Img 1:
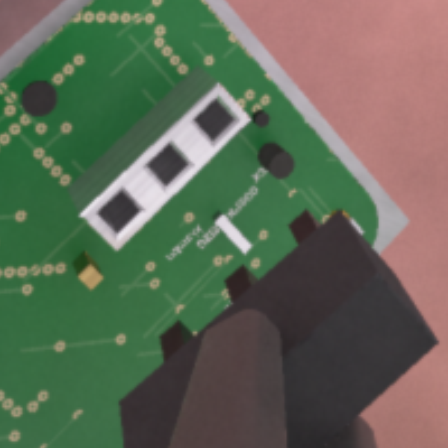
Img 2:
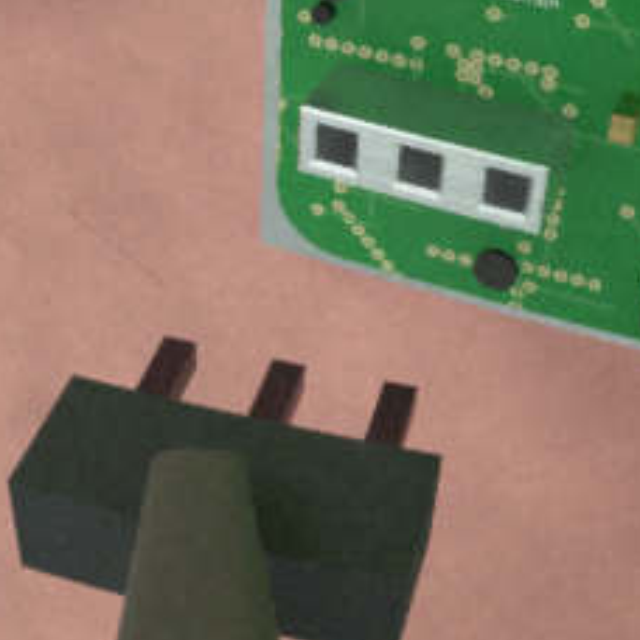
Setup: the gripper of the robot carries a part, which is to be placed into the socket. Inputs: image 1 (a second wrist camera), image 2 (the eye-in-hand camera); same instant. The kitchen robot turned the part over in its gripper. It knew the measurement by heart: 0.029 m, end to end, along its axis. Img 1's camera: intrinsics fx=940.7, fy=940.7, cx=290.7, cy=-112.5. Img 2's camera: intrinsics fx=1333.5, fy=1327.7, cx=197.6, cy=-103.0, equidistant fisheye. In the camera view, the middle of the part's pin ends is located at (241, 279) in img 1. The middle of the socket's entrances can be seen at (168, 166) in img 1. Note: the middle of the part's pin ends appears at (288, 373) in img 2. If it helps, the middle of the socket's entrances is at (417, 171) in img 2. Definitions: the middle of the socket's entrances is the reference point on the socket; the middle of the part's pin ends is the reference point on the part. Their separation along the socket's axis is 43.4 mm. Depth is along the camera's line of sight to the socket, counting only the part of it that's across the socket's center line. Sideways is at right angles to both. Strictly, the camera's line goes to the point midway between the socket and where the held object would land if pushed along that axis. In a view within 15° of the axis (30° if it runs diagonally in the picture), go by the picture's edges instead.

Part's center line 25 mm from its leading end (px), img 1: (281, 394)
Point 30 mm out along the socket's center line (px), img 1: (219, 230)
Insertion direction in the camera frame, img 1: [-0.39, -0.06, 0.92]
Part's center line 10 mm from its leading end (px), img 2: (260, 438)
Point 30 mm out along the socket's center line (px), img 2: (323, 301)
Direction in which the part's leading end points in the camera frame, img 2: [0.33, -0.39, 0.86]
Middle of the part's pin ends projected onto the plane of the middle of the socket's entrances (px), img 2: (431, 171)
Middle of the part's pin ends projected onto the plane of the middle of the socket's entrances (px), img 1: (163, 176)
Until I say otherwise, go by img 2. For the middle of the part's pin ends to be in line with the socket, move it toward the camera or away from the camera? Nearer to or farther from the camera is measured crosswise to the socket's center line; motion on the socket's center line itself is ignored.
Away
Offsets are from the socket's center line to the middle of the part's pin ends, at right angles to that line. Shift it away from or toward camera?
Away
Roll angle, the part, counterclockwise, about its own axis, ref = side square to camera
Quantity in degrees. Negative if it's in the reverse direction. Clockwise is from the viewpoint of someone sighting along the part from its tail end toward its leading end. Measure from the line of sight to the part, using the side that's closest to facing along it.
14.4
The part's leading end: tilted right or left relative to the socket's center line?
Left
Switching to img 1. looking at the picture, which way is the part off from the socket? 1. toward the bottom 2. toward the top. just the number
1
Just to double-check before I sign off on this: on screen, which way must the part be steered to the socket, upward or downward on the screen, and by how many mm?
Upward, 1.7 mm
